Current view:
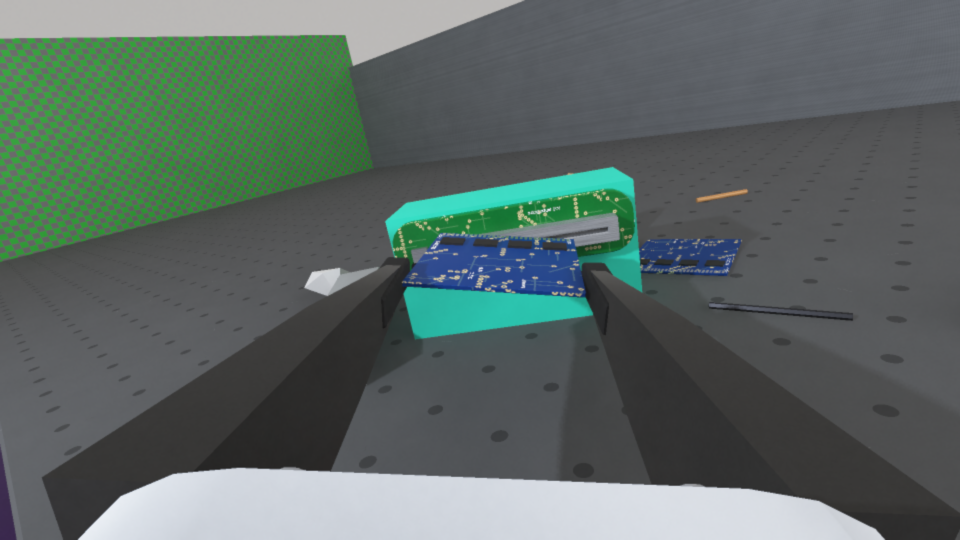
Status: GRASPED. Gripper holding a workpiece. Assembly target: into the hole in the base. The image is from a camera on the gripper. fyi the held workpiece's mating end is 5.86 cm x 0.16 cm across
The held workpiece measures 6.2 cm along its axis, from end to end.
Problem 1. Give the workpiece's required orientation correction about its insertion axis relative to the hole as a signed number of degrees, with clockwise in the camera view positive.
-11°
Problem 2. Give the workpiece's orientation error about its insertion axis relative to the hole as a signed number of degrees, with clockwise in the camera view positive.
11°
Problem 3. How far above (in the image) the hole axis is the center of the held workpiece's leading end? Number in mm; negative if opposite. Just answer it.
3.8
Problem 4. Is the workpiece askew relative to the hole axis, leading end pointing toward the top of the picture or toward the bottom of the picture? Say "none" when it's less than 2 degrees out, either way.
none
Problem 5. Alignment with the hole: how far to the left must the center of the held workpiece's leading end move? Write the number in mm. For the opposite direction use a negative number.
-17.4
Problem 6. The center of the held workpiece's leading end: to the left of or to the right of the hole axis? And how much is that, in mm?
17.4 mm left
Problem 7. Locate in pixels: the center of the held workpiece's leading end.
[506, 237]
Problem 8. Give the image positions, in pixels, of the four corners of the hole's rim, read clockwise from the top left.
[482, 247], [606, 227], [607, 231], [482, 251]
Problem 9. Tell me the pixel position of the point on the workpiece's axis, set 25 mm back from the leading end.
[501, 254]
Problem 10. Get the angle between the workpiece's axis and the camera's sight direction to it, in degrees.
16
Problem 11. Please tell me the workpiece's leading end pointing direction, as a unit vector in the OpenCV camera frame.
[0.13, -0.33, 0.93]
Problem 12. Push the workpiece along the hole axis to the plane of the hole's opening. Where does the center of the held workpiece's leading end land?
[506, 230]
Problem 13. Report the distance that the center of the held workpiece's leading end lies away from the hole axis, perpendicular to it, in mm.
17.8
